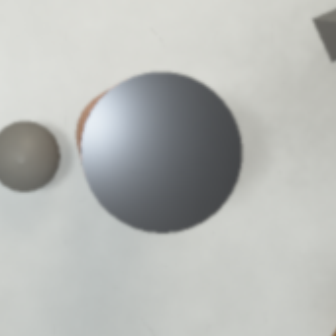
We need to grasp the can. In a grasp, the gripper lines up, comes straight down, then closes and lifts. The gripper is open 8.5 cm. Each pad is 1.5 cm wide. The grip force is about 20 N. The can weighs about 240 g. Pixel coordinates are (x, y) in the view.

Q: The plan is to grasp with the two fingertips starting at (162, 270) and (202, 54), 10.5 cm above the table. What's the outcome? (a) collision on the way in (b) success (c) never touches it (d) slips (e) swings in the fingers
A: b
